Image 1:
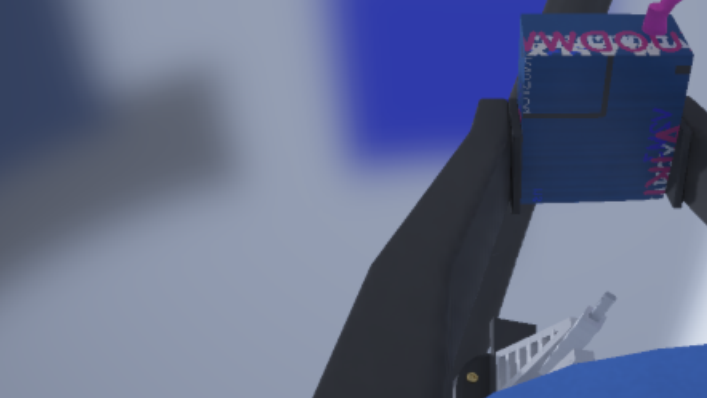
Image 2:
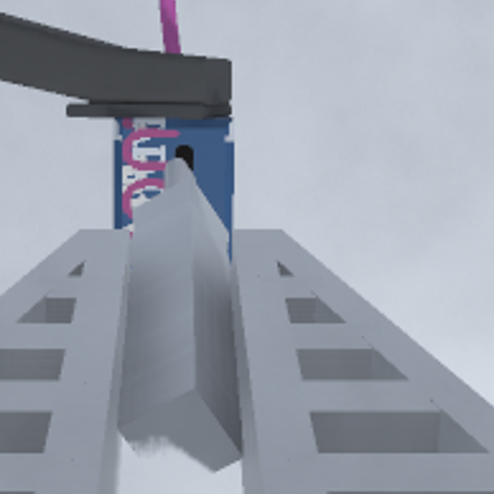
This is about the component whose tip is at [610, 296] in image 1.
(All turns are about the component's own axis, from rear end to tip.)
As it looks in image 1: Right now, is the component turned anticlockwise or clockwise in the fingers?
Clockwise
